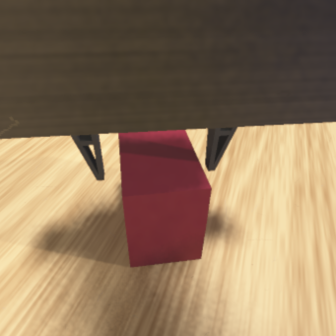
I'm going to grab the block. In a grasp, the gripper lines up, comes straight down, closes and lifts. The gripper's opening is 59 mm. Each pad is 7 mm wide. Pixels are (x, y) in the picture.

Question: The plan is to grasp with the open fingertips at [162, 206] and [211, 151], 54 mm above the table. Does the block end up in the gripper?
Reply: No
